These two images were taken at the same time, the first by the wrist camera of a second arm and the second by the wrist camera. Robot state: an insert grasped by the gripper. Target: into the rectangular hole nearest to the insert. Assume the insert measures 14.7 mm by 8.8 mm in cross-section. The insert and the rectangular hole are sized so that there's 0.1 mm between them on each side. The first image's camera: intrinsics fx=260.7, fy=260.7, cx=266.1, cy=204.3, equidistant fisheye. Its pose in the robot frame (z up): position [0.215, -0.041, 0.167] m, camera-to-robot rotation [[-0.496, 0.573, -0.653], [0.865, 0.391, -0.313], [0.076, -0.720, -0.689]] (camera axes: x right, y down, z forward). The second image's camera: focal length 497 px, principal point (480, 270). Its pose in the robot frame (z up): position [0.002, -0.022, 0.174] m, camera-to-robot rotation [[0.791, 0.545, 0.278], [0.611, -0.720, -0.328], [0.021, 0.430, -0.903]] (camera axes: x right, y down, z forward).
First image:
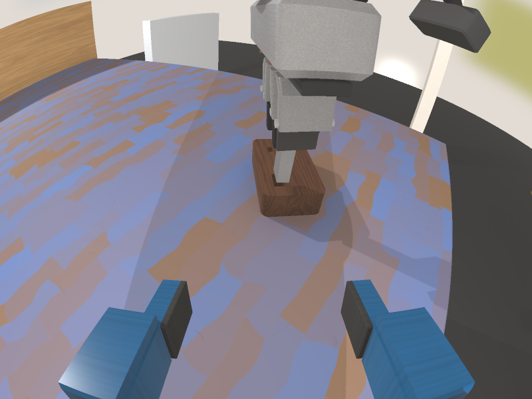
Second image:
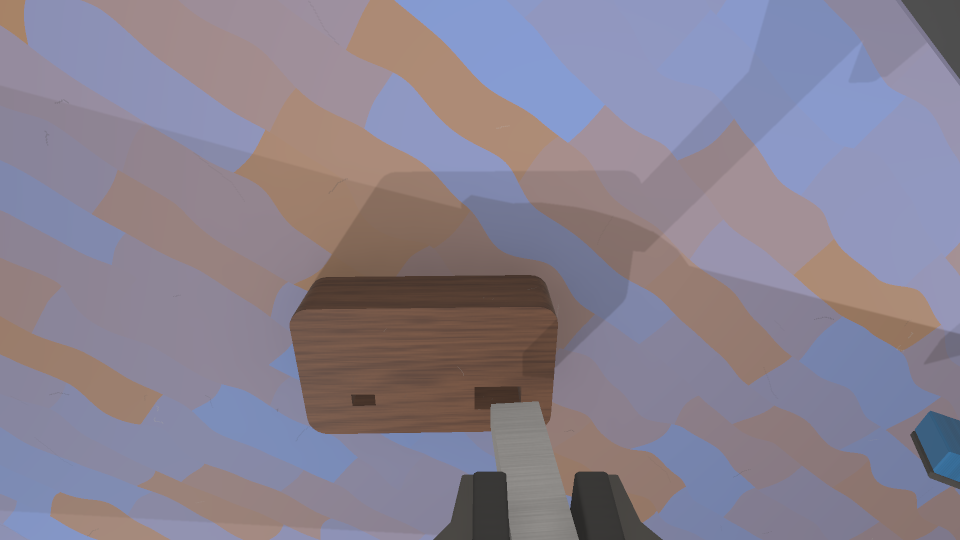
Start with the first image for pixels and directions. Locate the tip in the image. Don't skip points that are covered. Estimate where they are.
(280, 175)

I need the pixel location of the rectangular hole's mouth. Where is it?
(278, 179)

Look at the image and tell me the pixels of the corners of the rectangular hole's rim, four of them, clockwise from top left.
(271, 173), (282, 173), (286, 186), (274, 186)

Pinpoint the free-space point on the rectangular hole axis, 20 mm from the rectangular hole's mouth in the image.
(281, 157)

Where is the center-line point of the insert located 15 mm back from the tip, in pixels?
(284, 159)

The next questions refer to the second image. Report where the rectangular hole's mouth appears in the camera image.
(497, 398)

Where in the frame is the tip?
(514, 414)

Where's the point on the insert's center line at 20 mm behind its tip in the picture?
(525, 463)

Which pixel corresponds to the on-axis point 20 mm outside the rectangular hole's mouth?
(501, 444)

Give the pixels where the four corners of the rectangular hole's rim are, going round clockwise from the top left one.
(474, 387), (521, 386), (520, 408), (474, 409)

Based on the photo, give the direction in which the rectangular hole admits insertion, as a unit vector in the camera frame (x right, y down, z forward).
[-0.02, -0.43, 0.90]

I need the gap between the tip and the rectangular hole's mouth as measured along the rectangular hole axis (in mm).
7.6

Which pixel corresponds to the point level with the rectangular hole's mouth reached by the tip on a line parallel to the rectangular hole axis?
(512, 397)

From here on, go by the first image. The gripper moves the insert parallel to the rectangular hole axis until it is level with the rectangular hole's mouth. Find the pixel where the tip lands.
(279, 183)

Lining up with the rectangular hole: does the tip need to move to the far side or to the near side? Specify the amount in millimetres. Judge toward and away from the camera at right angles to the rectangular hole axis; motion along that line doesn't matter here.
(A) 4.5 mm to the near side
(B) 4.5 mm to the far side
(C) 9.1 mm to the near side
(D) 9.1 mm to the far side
B

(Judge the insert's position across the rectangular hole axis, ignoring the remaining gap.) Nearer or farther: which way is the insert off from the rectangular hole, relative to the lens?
Nearer

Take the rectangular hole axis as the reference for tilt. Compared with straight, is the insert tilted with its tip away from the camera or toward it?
It's tilted with its tip away from the camera.

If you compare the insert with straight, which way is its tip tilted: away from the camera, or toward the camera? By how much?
Away from the camera, 3 degrees
